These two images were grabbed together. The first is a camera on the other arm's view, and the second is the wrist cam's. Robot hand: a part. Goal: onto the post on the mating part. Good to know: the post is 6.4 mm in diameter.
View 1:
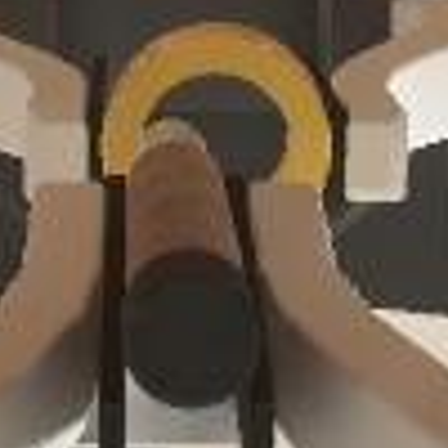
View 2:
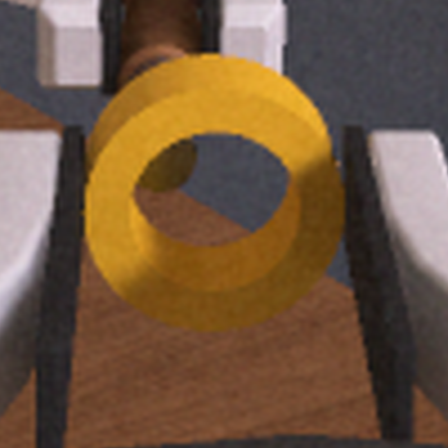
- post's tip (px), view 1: [171, 153]
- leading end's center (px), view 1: [216, 147]
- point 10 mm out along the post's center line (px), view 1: [169, 135]
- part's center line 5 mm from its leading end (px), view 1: [216, 138]
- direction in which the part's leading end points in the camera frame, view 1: [-0.04, 0.08, -1.00]
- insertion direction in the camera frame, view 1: [0.00, 0.08, -1.00]
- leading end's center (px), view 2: [208, 171]
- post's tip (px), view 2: [159, 158]
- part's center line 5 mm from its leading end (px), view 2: [212, 194]
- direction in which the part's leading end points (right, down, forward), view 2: [-0.04, -0.27, 0.96]
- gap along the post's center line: 2.7 mm
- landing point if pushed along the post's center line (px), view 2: [208, 159]
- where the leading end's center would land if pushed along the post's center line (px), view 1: [217, 152]
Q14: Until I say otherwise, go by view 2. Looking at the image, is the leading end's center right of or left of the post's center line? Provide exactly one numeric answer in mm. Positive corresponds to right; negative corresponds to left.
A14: 4.2
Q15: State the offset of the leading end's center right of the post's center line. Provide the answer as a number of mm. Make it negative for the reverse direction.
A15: 4.2
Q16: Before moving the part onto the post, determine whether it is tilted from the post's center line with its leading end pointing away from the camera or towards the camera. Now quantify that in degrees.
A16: 0°
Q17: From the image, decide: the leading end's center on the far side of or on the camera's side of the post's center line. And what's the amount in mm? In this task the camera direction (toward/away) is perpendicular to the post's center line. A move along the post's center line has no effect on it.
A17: far side, 0.2 mm
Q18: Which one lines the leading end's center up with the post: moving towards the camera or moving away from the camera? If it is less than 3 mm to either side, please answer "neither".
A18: neither
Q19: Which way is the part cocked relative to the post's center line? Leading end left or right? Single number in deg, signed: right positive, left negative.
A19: -2
